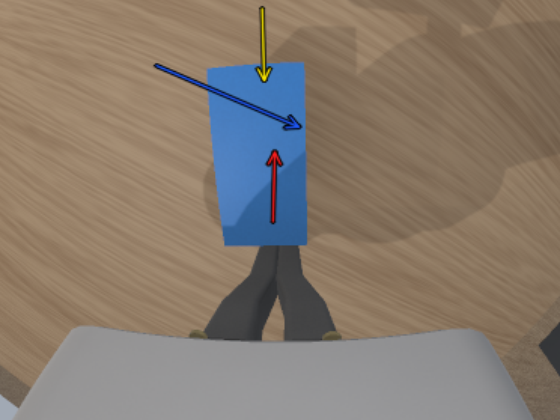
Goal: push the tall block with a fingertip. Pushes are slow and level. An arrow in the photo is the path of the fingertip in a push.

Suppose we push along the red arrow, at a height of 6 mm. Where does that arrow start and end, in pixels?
From (272, 222) to (274, 152)

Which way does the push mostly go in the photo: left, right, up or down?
up

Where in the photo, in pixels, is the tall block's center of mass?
(270, 138)

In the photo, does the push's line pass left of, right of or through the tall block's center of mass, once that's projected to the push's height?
Through it

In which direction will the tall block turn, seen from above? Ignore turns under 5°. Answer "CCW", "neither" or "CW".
neither
